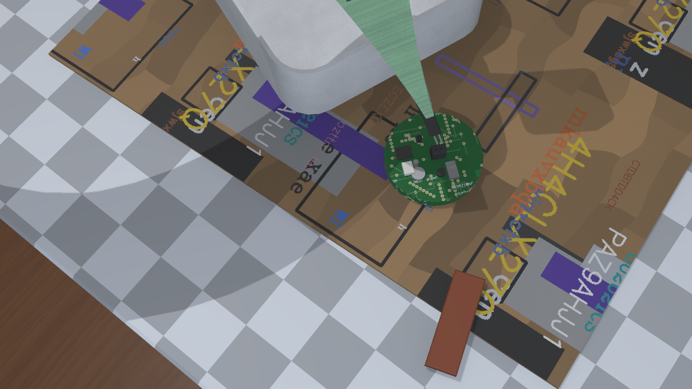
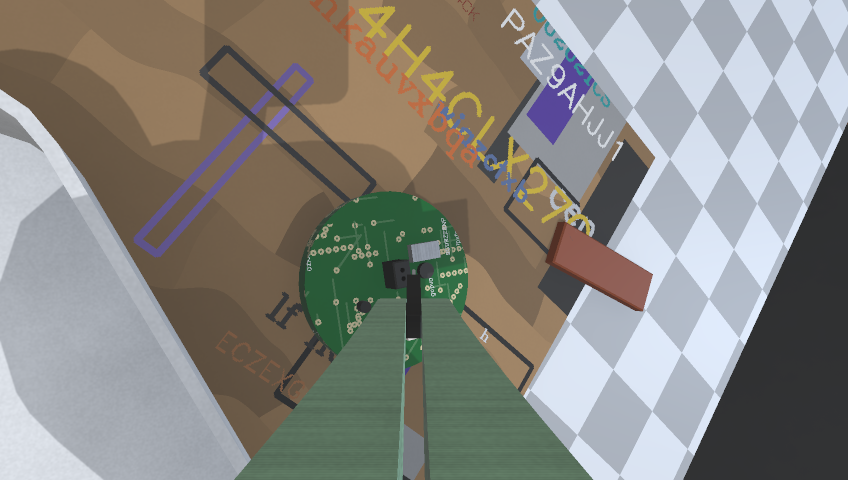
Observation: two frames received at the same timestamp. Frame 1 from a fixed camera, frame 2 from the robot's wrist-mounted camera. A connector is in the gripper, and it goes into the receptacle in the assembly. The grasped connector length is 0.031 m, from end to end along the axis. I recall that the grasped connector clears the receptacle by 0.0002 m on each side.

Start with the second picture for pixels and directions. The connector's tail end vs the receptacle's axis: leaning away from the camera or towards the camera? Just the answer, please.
towards
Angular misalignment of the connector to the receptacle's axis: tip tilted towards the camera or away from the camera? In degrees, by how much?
away, 25.8°
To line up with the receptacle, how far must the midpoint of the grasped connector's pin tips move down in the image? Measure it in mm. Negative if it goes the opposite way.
0.0
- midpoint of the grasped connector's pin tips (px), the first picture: (439,143)
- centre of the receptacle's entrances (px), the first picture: (438,148)
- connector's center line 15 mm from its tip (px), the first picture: (430,122)
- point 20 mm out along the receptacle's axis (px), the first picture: (441,132)
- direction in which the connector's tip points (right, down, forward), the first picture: [0.40, 0.69, 0.60]
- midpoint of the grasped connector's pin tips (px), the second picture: (413,275)
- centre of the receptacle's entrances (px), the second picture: (403,274)
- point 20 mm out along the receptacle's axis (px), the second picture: (437,277)
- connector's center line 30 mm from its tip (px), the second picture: (413,325)
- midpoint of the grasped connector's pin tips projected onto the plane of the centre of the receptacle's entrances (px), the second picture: (403,274)
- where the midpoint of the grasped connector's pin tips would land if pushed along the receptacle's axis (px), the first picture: (438,148)
